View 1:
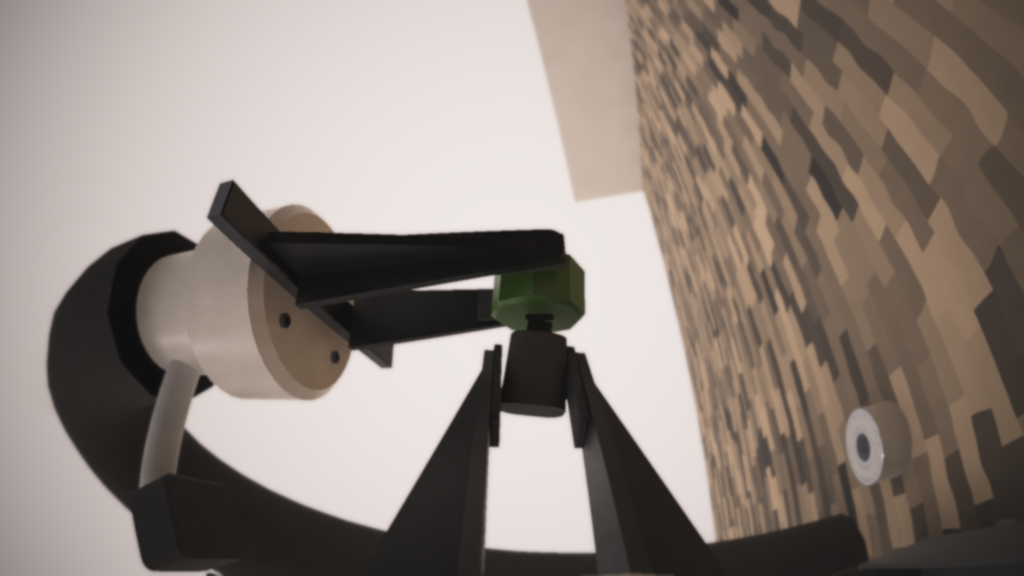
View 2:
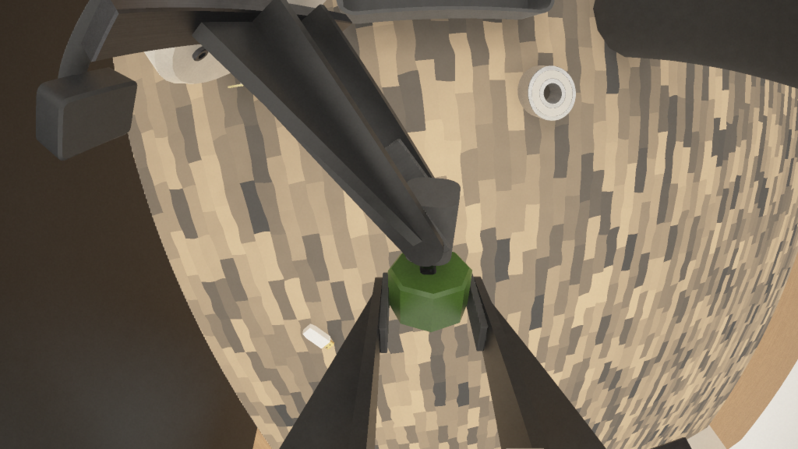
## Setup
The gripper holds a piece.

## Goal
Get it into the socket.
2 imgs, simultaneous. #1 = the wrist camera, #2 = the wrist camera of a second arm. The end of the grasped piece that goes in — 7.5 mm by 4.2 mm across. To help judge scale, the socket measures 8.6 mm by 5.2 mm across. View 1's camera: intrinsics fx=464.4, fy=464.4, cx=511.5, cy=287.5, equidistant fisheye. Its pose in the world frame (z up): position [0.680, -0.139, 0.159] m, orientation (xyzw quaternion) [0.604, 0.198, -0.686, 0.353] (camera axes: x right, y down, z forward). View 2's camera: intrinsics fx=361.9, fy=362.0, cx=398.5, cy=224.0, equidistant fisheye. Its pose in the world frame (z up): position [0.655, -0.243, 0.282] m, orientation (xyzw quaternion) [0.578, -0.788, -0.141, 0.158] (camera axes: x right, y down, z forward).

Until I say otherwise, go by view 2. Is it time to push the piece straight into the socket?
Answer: No. Tilt the piece's tail end 3° away from the camera, pivoting on its tip. Turn it 11° counterclockwise, as seen from its tail end. Then guide it straight in.
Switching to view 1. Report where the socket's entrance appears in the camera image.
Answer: (539, 317)
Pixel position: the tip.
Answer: (539, 323)
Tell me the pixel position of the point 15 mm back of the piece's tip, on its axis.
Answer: (535, 371)
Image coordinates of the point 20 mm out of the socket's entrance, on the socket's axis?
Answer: (537, 381)
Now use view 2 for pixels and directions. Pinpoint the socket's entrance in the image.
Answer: (427, 266)
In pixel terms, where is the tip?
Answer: (428, 262)
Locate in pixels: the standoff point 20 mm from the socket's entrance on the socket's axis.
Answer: (430, 214)
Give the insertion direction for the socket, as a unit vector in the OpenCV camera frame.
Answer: [0.00, 0.87, 0.50]
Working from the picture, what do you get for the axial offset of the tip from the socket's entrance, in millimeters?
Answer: 2
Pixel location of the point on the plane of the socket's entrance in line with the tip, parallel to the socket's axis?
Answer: (428, 266)
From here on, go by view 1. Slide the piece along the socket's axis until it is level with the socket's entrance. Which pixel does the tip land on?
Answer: (539, 317)
